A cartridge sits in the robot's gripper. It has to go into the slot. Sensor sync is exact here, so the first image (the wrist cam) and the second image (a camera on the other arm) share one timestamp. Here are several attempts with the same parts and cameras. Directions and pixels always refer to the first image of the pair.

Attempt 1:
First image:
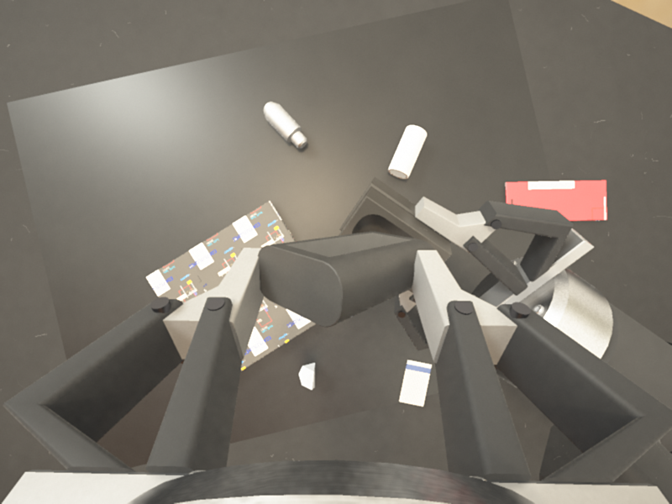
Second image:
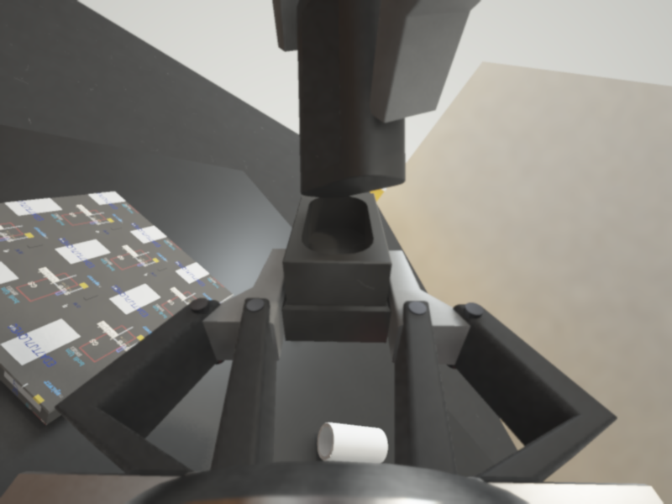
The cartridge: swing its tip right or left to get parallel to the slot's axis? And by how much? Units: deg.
left, 28°
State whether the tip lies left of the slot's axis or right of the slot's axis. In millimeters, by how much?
right, 3 mm
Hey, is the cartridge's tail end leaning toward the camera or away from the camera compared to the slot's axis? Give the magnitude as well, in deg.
toward, 13°

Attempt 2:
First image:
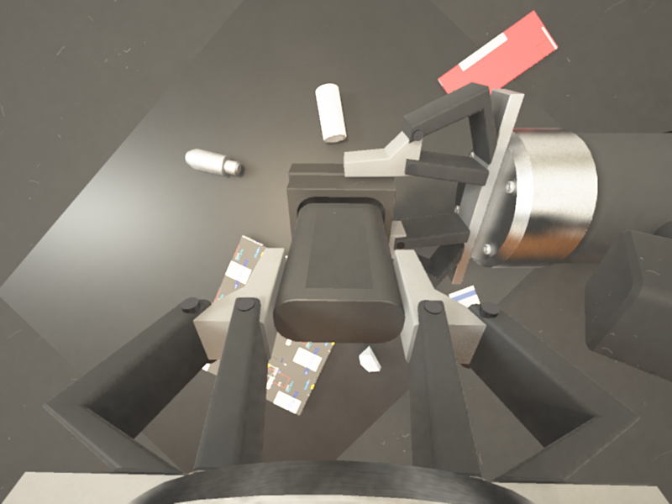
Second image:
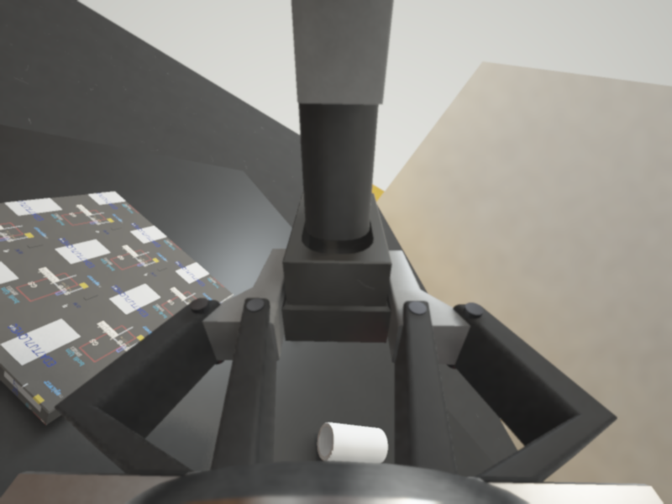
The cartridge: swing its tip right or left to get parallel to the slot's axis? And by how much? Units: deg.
0°
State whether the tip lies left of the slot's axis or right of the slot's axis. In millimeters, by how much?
0 mm
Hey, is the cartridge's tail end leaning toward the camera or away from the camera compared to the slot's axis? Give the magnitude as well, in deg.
0°

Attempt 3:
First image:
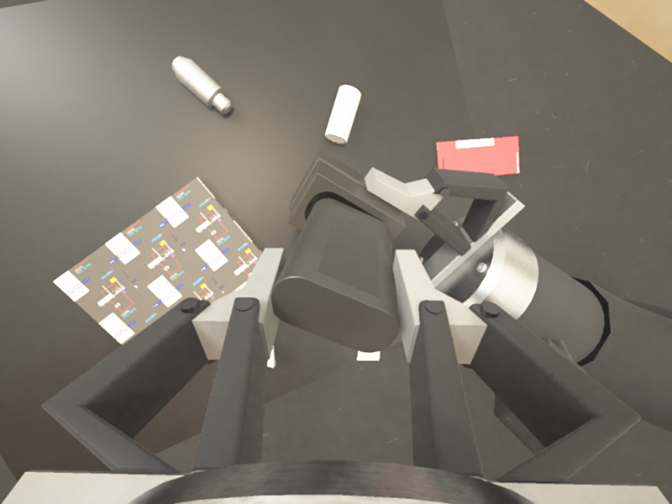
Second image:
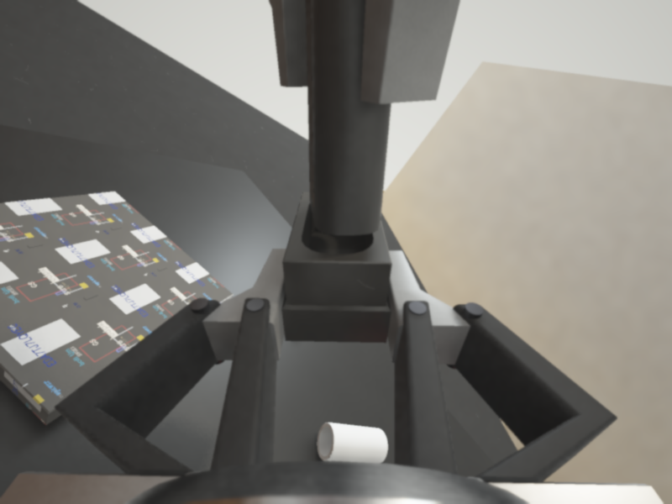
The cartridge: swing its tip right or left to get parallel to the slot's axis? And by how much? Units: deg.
left, 5°
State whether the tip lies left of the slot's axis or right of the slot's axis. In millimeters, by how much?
right, 1 mm
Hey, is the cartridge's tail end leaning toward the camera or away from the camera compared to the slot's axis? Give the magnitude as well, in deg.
toward, 4°

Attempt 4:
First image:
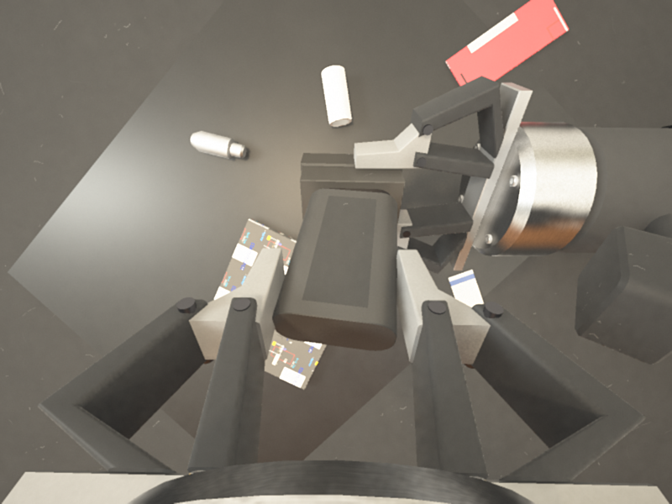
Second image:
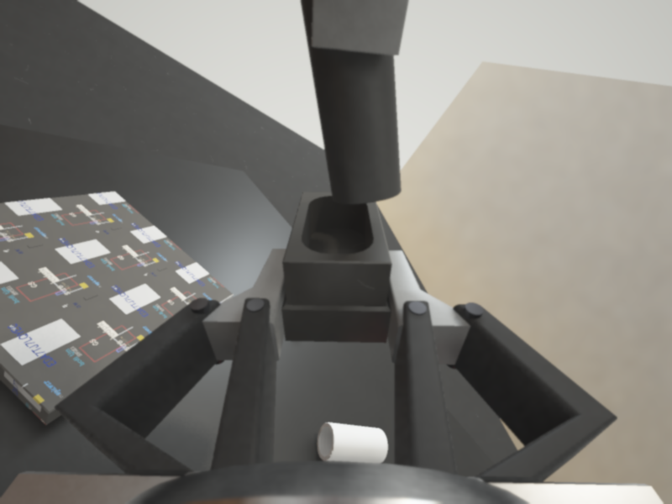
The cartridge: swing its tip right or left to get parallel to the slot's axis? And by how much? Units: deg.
left, 8°
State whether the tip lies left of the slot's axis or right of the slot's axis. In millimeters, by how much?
right, 1 mm
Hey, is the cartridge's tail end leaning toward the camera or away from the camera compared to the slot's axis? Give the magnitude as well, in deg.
away, 9°

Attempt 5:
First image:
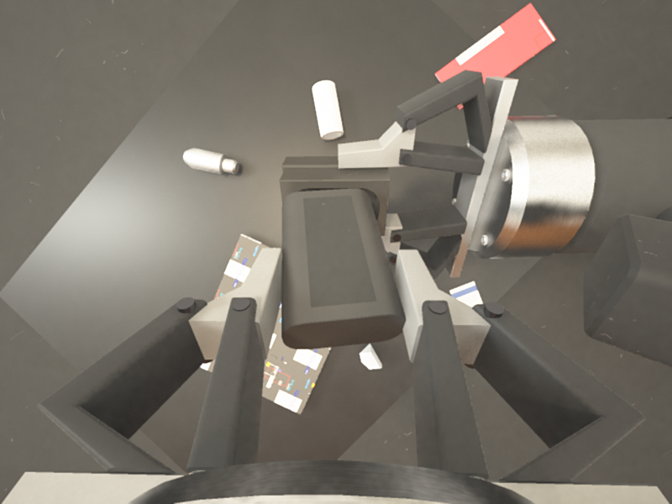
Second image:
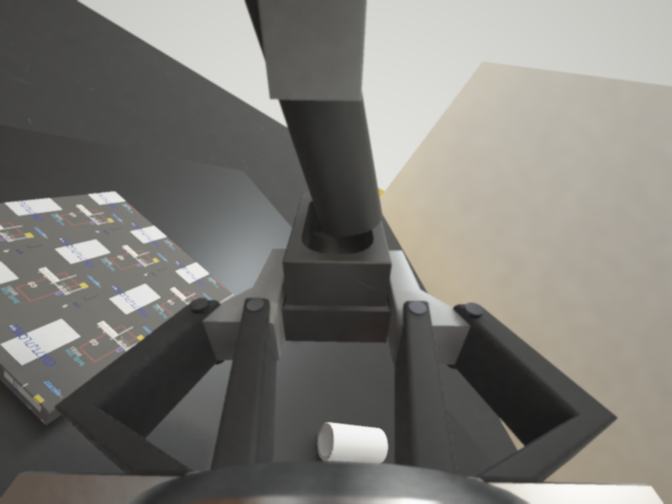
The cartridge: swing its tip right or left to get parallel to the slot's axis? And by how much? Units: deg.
right, 9°
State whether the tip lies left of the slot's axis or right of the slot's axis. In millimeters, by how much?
left, 4 mm
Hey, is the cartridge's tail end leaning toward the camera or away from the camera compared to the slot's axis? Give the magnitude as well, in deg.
away, 14°

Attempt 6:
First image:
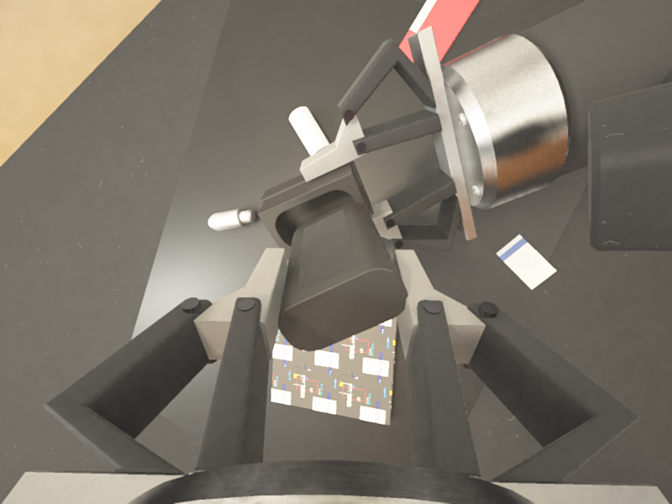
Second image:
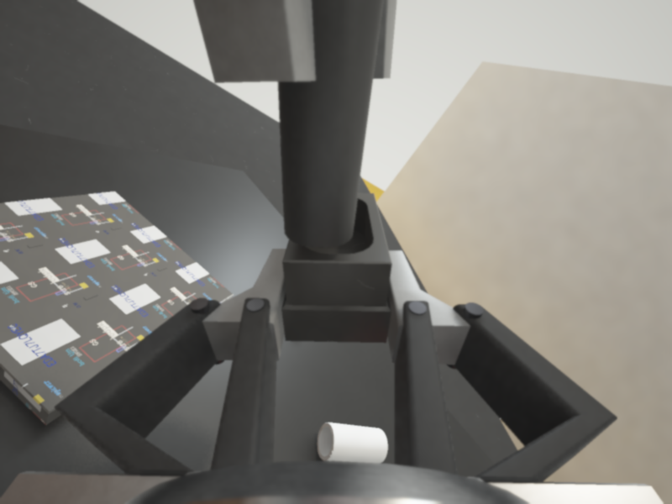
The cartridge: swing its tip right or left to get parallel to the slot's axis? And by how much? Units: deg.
right, 3°
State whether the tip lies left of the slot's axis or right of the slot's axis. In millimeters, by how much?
right, 8 mm
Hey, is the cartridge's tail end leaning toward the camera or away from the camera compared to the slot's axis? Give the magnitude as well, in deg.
toward, 5°
